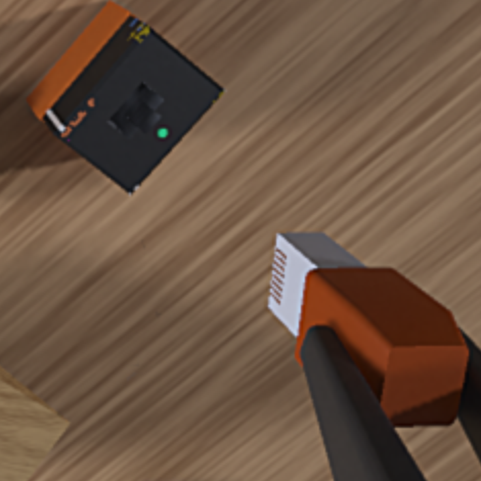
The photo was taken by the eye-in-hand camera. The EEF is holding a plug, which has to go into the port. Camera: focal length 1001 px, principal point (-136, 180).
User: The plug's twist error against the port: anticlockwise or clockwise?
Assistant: The twist error is anticlockwise.
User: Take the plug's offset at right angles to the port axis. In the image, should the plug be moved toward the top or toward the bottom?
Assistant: Top
